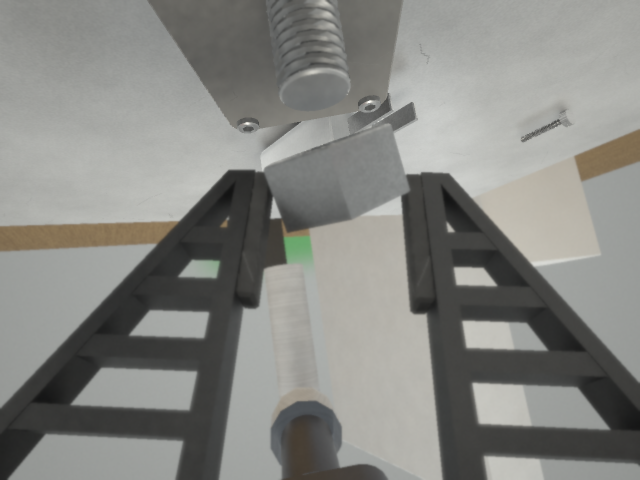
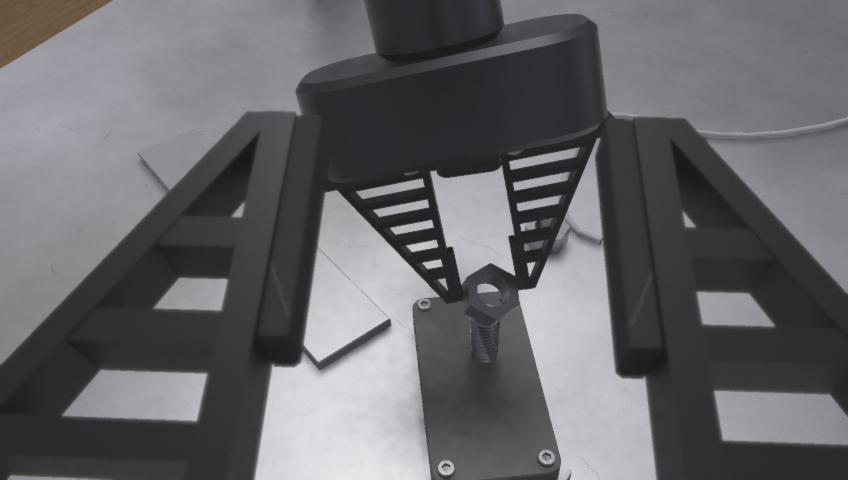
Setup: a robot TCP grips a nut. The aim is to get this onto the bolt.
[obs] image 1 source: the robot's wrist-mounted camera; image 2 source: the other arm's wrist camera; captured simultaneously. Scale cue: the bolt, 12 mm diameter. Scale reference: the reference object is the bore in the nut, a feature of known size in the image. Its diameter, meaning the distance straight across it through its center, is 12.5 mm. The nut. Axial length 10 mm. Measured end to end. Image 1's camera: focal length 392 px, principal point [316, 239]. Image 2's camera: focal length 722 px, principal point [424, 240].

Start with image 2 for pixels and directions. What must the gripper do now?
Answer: Tilt the nut's rear end 14° left and 23° away from the camera, pivoting on its leading end. Then slide it straight on.
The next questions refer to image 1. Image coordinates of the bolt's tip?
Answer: [315, 93]
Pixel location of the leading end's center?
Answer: [324, 145]
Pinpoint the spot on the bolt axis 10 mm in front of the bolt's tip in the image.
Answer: [324, 151]
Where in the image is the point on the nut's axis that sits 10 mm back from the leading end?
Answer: [344, 205]
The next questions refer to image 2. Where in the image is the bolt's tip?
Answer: [485, 314]
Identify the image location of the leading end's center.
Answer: [486, 299]
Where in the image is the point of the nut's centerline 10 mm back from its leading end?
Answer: [493, 290]
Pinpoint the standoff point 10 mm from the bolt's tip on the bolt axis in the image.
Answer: [486, 297]
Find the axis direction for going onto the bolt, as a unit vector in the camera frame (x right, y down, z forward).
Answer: [0.03, 0.72, 0.69]
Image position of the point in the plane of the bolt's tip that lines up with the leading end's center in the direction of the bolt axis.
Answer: [485, 314]
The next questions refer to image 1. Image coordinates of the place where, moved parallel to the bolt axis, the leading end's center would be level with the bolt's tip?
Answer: [316, 93]
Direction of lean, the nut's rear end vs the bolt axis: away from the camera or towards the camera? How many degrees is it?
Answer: Away, 25°
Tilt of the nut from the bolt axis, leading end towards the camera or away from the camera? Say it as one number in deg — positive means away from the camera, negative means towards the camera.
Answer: -25
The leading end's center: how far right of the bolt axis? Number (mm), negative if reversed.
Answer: 0.2
